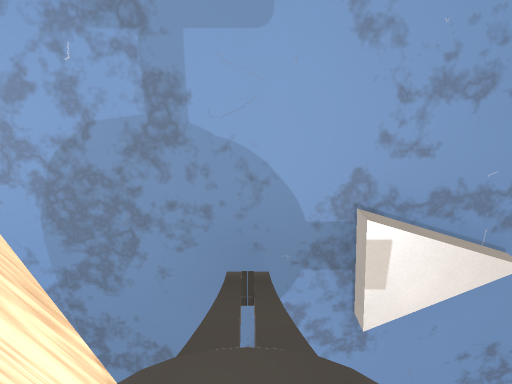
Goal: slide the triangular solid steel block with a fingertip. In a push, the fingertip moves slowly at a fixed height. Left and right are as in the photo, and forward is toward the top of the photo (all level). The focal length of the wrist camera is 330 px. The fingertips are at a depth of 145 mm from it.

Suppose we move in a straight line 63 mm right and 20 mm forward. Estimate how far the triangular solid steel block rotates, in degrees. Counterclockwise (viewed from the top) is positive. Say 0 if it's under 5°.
-30
